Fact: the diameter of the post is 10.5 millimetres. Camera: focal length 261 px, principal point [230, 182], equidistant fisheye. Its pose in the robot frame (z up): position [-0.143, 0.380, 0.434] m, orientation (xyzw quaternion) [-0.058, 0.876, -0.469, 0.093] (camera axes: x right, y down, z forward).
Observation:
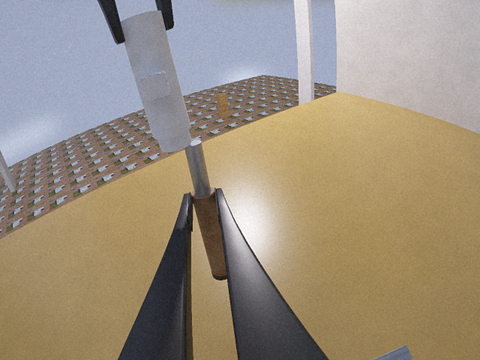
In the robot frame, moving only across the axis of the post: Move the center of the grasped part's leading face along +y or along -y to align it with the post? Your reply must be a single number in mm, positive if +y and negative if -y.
-5.4
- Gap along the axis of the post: 1.4 mm
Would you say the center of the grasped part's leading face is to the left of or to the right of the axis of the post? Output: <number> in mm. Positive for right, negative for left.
-9.4
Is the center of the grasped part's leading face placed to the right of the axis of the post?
No
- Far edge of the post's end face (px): [191, 140]
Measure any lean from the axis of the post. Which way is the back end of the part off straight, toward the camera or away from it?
Toward the camera, by 4.4°.
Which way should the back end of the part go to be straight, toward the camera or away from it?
Away from the camera, by 4.4°.
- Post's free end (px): [192, 143]
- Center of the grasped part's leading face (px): [176, 145]
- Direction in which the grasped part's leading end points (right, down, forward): [0.19, 0.83, 0.53]
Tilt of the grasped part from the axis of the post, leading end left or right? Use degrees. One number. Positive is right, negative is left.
4.0
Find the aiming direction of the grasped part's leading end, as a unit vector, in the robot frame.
[-0.09, -0.01, -1.00]
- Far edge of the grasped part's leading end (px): [175, 139]
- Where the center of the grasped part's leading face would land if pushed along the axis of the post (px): [176, 147]
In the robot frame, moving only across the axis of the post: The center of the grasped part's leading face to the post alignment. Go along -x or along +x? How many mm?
-x, 7.8 mm
